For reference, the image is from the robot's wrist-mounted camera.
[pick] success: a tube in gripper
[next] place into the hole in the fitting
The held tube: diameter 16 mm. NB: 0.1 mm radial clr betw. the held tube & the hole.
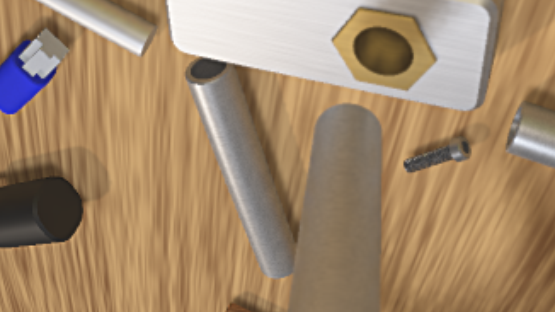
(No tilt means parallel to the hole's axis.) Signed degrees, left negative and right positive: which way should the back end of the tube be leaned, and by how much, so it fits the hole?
-8.7°
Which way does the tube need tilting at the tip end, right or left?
Right
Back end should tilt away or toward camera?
away
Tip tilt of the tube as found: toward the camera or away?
As found, the tip is tilted 18.3° away from the camera.
